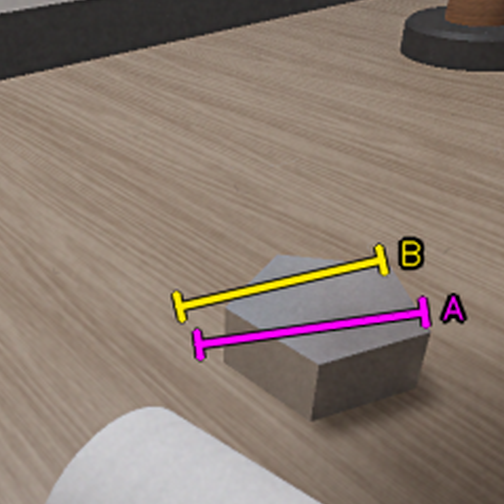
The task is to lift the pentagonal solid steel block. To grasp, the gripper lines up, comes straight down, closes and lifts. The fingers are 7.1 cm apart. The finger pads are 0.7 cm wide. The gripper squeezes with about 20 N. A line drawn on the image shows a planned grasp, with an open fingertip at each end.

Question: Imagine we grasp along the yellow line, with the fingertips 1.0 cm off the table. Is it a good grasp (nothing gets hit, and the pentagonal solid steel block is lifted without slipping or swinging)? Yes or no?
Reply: No
